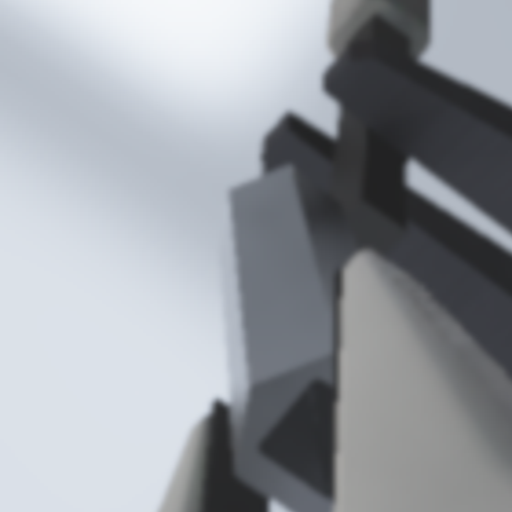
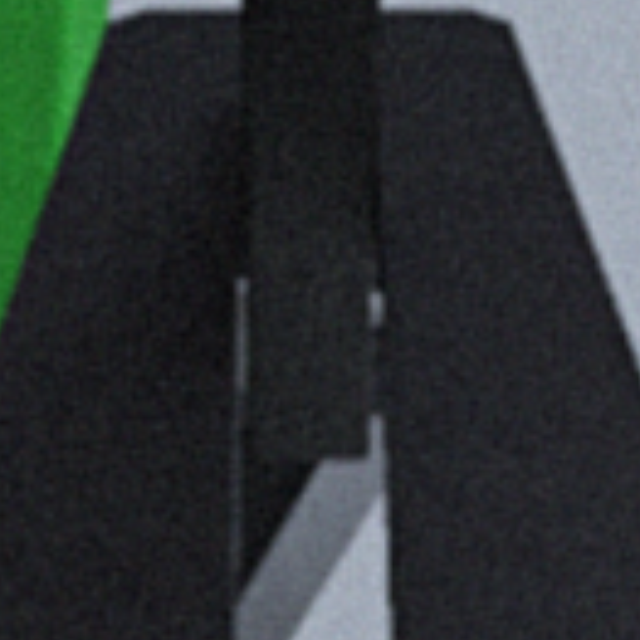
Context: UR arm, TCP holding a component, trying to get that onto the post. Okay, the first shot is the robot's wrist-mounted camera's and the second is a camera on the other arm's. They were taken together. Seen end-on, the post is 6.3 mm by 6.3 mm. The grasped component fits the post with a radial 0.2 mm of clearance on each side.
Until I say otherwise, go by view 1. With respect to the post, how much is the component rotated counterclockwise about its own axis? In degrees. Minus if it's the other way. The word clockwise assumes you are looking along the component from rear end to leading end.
-1
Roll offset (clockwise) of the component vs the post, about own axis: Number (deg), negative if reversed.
1
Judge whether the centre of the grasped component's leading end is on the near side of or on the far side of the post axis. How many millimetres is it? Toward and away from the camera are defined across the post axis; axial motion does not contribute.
4.5 mm to the near side
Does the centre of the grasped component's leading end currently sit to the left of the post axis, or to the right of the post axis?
Left
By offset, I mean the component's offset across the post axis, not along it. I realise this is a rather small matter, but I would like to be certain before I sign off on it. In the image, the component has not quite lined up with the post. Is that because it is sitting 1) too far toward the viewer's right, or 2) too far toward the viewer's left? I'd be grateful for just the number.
2
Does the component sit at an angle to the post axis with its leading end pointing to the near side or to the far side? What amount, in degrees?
18 degrees to the far side
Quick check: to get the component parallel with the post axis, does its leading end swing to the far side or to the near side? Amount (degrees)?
18 degrees to the near side
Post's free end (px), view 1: (366, 235)
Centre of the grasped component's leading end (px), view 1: (279, 226)
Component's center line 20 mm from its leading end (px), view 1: (294, 295)
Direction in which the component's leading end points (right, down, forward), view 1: [-0.08, -0.28, 0.96]
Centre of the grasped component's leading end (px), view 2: (326, 359)
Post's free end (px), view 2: (308, 414)
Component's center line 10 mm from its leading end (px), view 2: (268, 462)
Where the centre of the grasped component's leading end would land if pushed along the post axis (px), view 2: (327, 277)
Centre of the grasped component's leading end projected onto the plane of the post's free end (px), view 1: (285, 190)
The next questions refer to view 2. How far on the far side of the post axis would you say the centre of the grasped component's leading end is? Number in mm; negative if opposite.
9.9
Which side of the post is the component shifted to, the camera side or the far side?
The far side, 9.9 mm.
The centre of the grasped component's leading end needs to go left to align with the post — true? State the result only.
Yes
